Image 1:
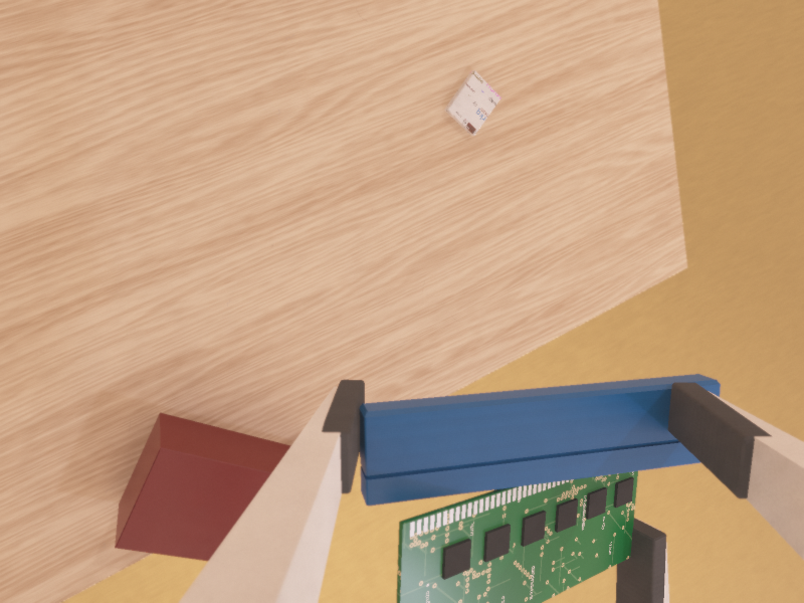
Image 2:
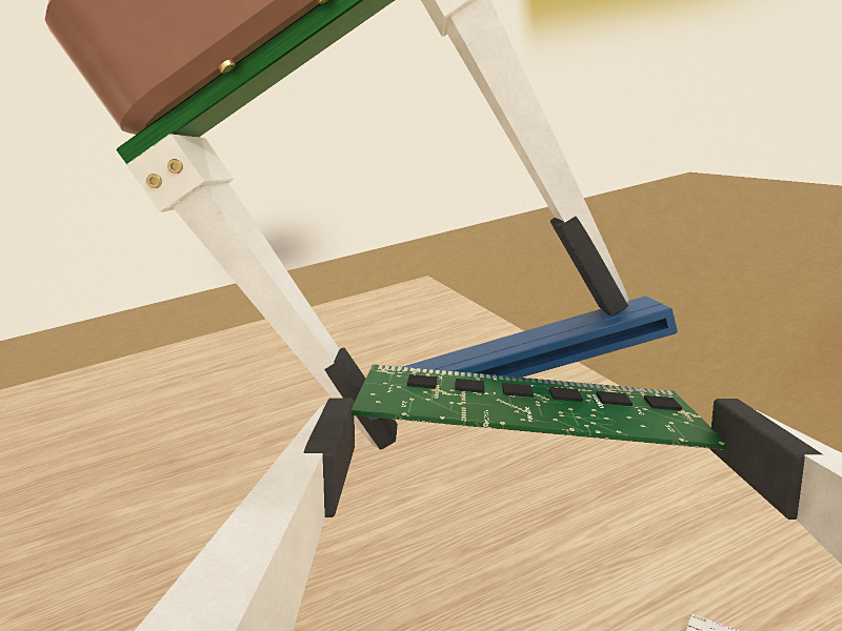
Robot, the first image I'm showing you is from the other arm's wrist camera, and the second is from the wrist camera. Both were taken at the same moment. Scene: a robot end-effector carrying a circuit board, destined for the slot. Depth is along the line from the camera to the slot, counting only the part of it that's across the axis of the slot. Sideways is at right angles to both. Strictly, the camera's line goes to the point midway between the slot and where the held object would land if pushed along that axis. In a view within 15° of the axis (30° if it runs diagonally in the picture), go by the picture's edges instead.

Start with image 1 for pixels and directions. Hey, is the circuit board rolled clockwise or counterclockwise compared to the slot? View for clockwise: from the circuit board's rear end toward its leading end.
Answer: Clockwise

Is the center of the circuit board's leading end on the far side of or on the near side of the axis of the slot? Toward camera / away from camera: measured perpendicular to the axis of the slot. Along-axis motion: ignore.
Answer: Far side

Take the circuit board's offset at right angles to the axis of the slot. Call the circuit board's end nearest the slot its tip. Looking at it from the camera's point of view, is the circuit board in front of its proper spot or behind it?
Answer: behind

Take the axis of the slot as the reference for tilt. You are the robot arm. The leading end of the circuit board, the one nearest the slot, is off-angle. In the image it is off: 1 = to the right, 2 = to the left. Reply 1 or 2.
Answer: 1

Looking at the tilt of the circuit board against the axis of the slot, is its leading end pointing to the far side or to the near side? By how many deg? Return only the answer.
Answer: 0.9° to the far side

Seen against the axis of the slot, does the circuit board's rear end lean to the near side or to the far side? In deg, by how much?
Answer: 0.9° to the near side

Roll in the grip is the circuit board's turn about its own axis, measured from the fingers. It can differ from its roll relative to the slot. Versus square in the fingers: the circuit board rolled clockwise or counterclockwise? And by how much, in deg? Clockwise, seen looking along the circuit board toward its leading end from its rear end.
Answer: 4.2° clockwise

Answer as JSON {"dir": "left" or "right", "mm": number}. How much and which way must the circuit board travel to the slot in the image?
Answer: {"dir": "right", "mm": 2.0}

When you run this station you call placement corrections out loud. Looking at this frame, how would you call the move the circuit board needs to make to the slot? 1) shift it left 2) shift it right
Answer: 2
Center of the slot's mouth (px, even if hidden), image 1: [547, 475]
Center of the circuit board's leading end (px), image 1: [539, 476]
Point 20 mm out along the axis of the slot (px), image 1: [545, 543]
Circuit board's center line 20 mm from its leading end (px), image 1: [535, 543]
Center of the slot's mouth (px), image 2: [517, 365]
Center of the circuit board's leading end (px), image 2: [521, 379]
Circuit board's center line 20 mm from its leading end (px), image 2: [528, 402]
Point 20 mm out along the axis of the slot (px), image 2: [526, 385]
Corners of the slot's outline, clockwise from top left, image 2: [374, 401], [663, 318], [665, 328], [377, 410]
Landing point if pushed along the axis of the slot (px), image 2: [520, 377]
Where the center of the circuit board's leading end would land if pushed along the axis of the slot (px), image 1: [539, 469]
